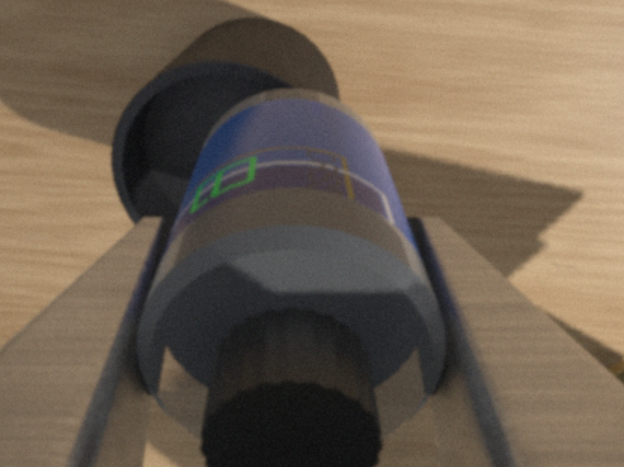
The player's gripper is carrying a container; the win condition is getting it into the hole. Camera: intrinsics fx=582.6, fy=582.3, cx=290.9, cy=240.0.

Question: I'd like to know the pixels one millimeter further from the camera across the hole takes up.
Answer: 4.0
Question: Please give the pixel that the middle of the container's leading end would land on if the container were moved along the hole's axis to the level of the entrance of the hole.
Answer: [293, 167]
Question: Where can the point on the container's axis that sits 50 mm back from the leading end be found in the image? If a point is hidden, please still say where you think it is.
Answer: [291, 322]
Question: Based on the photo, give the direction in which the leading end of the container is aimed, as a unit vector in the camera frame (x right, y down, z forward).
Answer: [0.00, -0.50, 0.87]
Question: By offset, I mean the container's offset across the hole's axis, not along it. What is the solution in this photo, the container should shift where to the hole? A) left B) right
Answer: A
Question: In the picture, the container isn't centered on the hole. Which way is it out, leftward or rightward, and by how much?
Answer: Rightward, 13.8 mm
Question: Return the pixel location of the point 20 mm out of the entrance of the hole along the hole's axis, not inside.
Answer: [207, 219]
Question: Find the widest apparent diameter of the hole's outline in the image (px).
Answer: 210 px
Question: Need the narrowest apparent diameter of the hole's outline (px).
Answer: 187 px
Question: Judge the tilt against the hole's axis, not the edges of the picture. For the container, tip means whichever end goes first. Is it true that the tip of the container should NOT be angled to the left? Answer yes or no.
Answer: yes
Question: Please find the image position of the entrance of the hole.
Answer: [224, 178]
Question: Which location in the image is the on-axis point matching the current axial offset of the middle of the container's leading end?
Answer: [220, 188]
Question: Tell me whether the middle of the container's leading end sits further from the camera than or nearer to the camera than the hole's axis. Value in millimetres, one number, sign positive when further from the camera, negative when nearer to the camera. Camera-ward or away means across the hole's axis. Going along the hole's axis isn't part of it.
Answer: -7.7
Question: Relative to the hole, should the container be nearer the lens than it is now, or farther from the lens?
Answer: Farther
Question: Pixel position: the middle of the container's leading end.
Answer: [291, 176]
